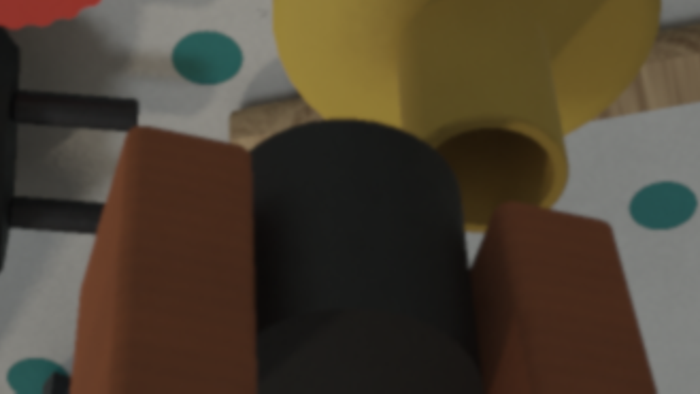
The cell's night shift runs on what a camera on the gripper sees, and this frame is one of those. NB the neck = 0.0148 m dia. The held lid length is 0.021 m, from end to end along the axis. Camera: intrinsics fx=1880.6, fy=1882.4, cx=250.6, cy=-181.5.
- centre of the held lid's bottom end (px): (341, 205)
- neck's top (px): (487, 177)
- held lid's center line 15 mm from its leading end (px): (346, 342)
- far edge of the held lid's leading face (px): (351, 288)
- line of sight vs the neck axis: 44°
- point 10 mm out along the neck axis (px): (498, 260)
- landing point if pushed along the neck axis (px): (338, 141)
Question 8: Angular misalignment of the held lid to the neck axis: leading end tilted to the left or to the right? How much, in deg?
0°
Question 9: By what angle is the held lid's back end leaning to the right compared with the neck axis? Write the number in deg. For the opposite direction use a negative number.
0
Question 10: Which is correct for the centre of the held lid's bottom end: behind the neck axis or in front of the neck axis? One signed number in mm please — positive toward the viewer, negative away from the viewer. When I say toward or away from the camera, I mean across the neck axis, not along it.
5.8
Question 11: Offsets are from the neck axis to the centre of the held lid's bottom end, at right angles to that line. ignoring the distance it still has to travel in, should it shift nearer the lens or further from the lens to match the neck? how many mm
further from the lens, 5.8 mm
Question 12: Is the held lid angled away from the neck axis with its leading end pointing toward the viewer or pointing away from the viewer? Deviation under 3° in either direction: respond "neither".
neither
